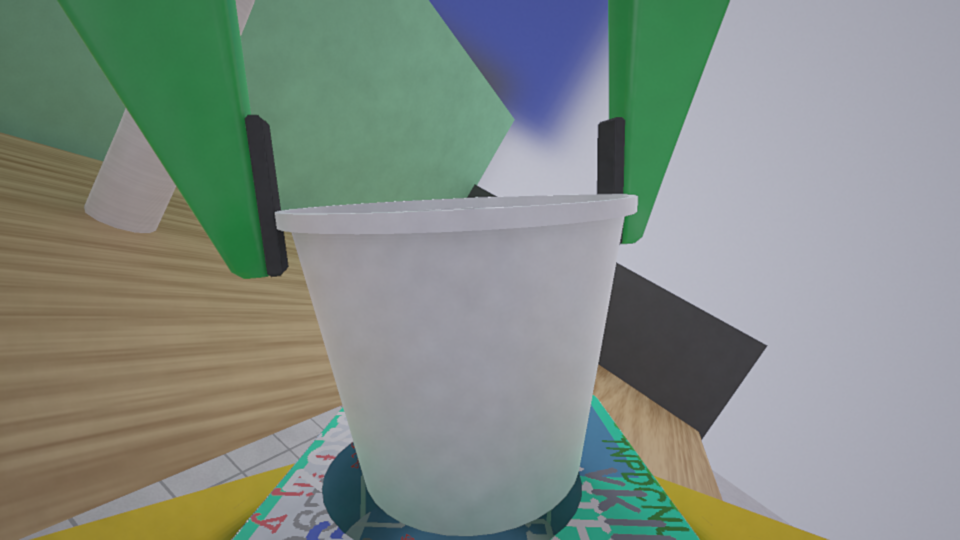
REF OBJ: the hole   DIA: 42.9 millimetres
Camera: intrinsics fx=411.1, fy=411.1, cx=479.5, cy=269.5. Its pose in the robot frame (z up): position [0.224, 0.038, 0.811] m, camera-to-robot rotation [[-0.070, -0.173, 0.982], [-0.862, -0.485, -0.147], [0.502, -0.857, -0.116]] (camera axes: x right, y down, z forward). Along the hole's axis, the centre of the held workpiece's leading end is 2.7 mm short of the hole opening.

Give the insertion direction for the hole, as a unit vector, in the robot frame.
[-0.10, -0.47, -0.88]

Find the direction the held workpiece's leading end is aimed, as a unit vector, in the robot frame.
[0.02, -0.54, -0.84]

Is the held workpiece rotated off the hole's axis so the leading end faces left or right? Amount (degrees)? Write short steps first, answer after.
Leading end at (472, 449)
30 mm back along its center line: (463, 282)
If it were straight, that would be at (477, 278)
The difference has a component of 14.4 px left
At about 6.06 px/mm, that's 14.4 / 6.06 = 2.4 mm
Its back end leans asin(2.4 / 30) = 5° that way, so its leading end points right
Final answer: right, 5 degrees

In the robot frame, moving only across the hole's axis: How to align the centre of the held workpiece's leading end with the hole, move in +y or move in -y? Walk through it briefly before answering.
Move right ≈ -2.9 mm, along [-0.05, -0.88, 0.47]
Move away from the camera ≈ -1.0 mm, along [0.99, -0.09, -0.06]
y: -2.9 × -0.88 + -1.0 × -0.09 = 2.6 mm
Final answer: +y

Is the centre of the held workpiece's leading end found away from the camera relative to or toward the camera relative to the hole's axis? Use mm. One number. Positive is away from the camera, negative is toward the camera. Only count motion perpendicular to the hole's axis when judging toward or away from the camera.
+1.0

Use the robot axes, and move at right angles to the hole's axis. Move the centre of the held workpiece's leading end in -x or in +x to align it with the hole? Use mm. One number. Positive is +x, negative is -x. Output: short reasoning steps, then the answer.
Move right ≈ -2.9 mm, along [-0.05, -0.88, 0.47]
Move away from the camera ≈ -1.0 mm, along [0.99, -0.09, -0.06]
x: -2.9 × -0.05 + -1.0 × 0.99 = -0.8 mm
Final answer: -0.8

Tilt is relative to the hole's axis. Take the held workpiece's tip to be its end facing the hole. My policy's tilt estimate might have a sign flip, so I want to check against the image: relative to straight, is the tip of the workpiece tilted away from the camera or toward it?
The tip is tilted away from the camera.

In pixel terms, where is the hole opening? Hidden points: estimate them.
(454, 467)

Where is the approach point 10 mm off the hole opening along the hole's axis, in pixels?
(456, 411)

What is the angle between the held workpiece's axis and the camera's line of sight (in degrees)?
55 degrees

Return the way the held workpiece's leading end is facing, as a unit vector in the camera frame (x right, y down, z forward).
[0.04, 0.98, 0.19]

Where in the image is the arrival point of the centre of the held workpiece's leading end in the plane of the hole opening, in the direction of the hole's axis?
(471, 464)

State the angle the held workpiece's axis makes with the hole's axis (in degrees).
8 degrees
